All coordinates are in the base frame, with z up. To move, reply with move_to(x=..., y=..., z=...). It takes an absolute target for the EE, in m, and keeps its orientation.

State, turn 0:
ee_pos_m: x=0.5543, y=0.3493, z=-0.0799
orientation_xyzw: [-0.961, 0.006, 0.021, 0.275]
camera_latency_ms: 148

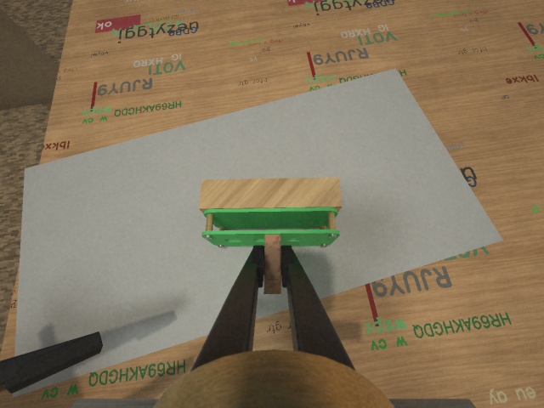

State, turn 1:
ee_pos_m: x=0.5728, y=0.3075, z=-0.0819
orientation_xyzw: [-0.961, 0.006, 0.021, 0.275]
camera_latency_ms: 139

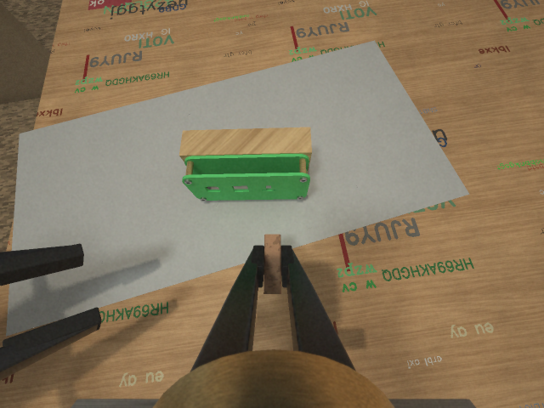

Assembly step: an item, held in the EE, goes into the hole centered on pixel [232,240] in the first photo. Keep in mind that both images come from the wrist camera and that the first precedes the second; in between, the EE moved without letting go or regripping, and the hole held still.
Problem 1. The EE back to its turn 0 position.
move_to(x=0.5543, y=0.3493, z=-0.0799)
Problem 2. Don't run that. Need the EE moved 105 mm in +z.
move_to(x=0.5728, y=0.3075, z=0.0231)
